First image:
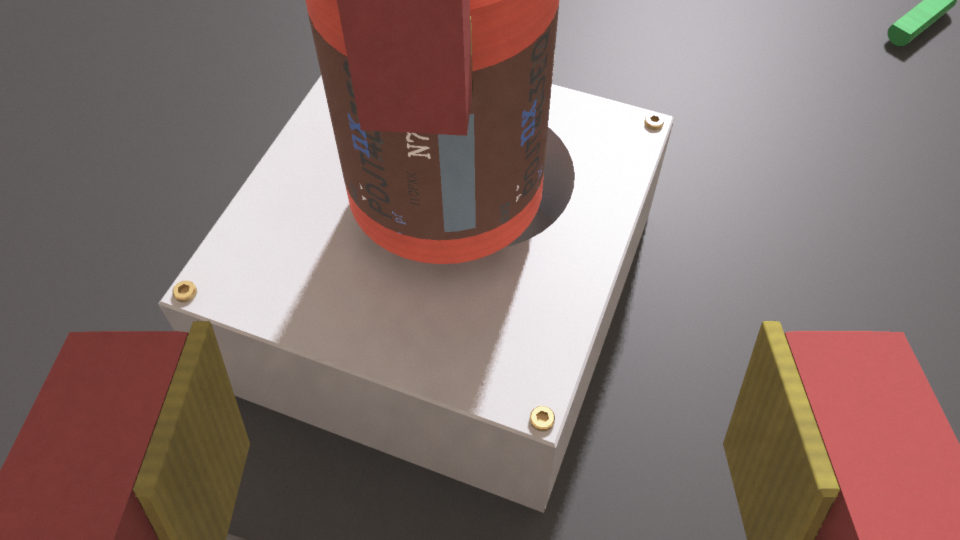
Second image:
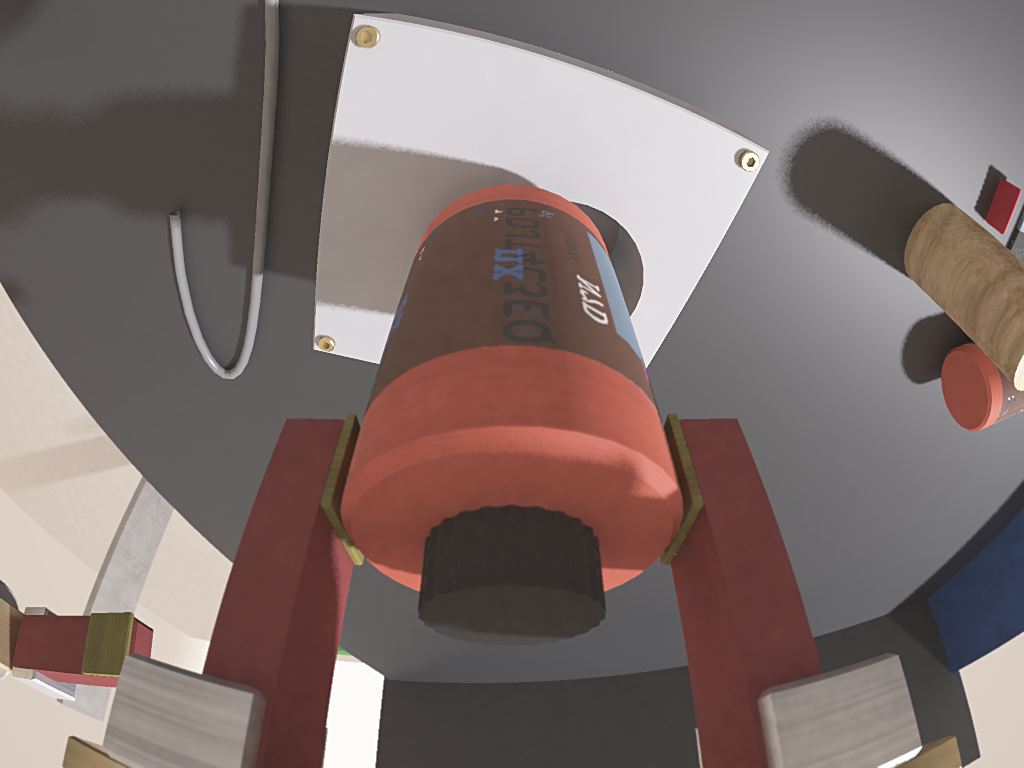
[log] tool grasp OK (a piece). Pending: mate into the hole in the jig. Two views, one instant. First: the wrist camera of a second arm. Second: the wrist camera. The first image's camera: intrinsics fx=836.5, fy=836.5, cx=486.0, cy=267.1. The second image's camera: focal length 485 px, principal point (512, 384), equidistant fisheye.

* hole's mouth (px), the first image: (480, 172)
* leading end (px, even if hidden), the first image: (445, 188)
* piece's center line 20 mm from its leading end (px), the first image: (442, 140)
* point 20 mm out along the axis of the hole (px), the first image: (480, 126)
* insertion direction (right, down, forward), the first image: [0.00, 0.56, 0.83]
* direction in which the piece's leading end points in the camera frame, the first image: [0.00, 0.56, 0.83]
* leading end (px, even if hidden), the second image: (511, 272)
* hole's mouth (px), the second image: (554, 285)
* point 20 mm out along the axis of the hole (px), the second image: (559, 322)
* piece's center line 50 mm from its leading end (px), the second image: (511, 394)
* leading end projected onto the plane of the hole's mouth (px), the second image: (511, 259)
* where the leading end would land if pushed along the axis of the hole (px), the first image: (446, 205)
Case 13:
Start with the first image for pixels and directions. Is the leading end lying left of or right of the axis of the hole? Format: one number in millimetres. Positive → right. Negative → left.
-10
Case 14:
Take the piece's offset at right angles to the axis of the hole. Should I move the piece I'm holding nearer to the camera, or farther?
I should move it farther.
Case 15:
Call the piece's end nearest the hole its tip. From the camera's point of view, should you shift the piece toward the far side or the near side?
The far side
